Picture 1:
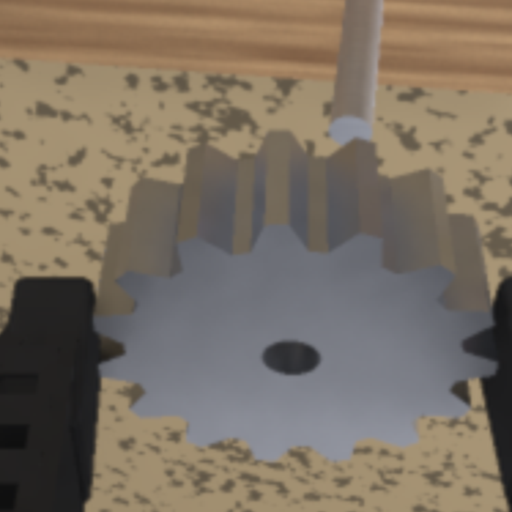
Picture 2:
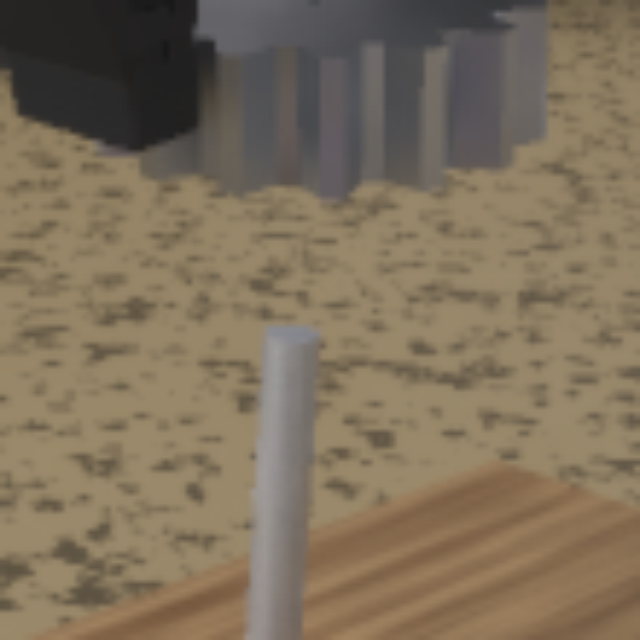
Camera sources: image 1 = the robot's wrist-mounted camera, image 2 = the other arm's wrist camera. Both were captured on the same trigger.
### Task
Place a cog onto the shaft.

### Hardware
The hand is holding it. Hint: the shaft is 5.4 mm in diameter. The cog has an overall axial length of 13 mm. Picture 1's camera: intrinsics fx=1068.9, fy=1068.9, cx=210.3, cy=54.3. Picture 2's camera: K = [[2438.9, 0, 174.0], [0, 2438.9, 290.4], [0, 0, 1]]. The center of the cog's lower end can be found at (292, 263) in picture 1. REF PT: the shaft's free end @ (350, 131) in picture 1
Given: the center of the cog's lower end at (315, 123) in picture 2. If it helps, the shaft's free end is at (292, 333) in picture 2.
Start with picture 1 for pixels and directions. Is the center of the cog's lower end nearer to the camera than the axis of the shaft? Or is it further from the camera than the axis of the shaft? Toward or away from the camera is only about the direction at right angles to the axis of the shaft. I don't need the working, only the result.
further
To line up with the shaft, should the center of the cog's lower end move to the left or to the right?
right
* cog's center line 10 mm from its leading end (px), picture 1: (291, 337)
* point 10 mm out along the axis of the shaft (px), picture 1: (344, 191)
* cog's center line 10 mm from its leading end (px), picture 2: (315, 20)
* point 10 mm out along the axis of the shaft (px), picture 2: (298, 230)
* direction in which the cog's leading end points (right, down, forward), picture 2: [0.02, 0.93, 0.37]
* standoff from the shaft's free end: 18.8 mm
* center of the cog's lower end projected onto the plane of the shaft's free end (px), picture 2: (303, 315)
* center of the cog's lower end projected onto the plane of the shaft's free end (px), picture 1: (309, 146)
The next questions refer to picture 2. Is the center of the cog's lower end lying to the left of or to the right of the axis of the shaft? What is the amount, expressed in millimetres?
0.9 mm right
